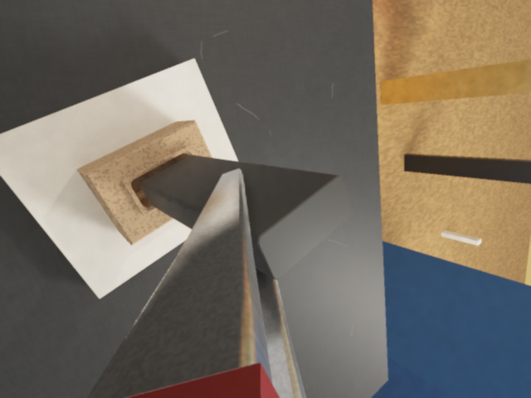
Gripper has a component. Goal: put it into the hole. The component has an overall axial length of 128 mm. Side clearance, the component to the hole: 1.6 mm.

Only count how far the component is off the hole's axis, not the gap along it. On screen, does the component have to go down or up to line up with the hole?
Down

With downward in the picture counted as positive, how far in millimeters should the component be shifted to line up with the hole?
+1 mm
